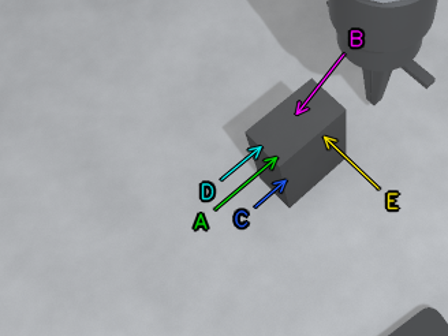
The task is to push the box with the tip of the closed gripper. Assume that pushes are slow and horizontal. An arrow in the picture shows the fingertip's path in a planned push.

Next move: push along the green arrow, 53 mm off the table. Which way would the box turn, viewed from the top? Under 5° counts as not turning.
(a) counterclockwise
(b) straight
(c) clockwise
b
